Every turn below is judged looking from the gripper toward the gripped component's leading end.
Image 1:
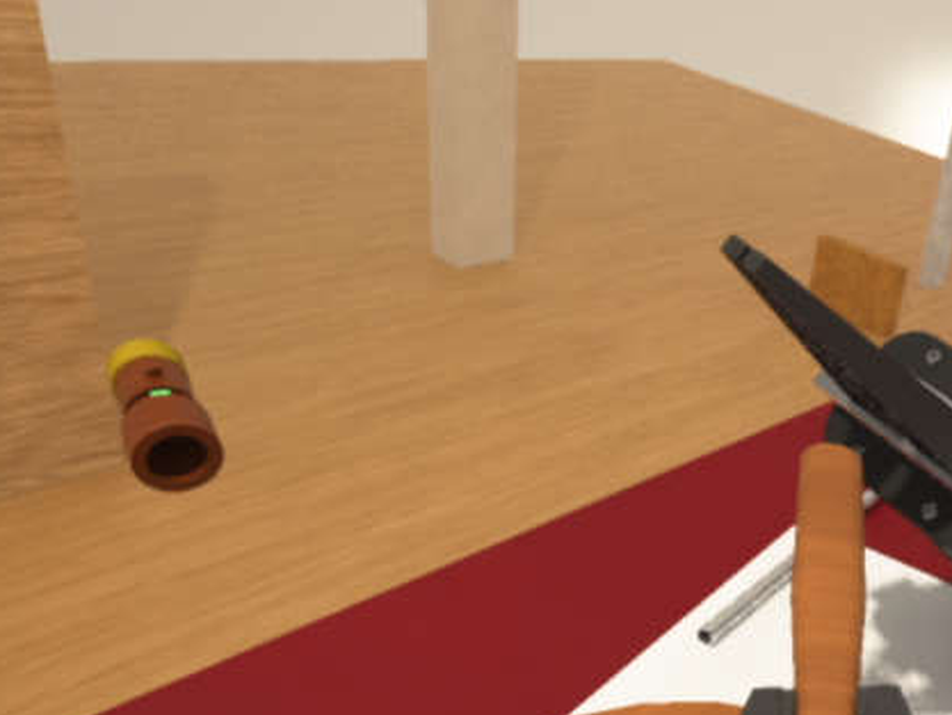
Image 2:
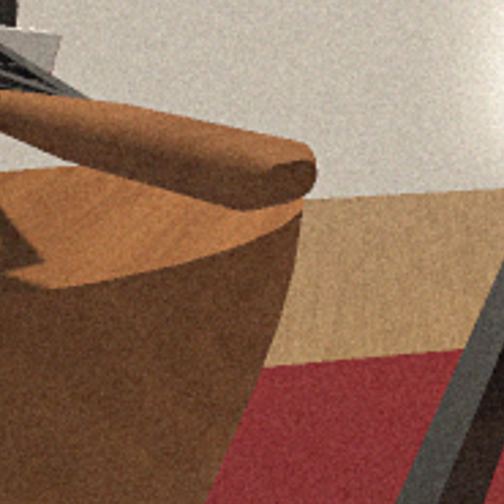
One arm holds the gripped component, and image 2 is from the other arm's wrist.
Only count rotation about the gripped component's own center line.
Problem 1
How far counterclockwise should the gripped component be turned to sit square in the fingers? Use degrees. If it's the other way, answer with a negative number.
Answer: 11
